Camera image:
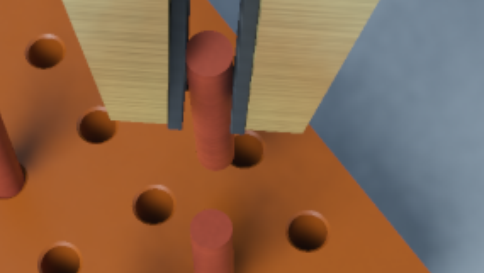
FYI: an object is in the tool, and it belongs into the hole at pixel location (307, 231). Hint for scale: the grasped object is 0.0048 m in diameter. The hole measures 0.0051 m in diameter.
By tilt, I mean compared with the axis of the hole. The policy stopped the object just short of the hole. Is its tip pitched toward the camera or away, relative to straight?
Its tip is pitched away from the camera.

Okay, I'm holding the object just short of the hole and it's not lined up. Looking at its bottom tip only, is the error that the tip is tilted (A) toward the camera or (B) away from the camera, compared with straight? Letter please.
B

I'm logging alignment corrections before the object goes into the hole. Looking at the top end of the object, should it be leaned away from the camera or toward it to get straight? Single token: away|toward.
away

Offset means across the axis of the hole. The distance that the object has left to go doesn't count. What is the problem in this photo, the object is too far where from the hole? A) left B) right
A

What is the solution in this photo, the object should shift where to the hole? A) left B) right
B

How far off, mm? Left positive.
12.0 mm

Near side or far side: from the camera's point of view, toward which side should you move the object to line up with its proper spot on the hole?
Near side

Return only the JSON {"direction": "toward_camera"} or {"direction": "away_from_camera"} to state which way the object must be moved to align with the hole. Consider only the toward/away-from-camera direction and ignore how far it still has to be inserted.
{"direction": "toward_camera"}
